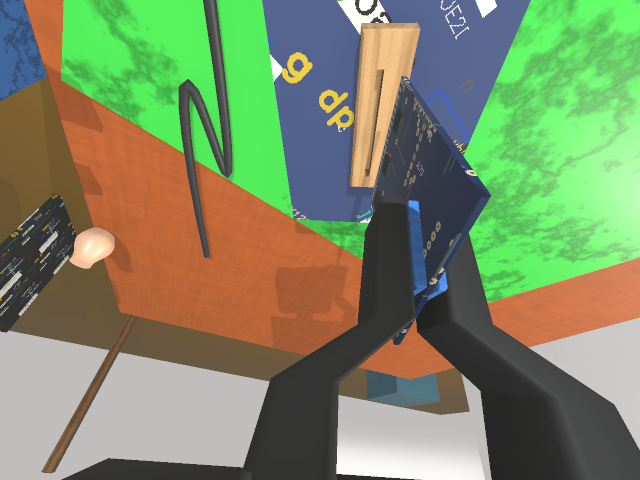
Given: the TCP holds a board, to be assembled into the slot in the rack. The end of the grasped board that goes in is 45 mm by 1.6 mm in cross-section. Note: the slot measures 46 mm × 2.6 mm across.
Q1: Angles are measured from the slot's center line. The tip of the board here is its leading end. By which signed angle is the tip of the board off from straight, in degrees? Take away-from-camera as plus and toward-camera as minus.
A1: +6°
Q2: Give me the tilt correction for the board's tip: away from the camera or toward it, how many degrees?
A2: Toward the camera, 6°
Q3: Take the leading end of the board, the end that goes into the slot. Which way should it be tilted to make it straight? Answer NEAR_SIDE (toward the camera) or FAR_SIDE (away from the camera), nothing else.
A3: NEAR_SIDE
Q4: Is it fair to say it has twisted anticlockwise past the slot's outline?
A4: No
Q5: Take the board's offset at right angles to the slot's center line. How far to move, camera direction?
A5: 3 mm away from the camera.
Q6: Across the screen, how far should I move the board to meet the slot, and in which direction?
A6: 4 mm to the left
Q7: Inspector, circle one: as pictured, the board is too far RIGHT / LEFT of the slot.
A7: Right
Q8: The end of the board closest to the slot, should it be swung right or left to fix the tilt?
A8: It should be swung right.
